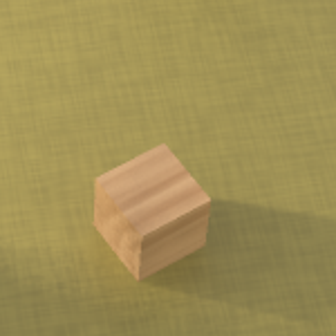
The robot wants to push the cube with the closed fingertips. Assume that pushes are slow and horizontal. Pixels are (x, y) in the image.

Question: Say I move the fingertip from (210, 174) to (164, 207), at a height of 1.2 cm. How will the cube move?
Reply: It slides along with almost no turn.
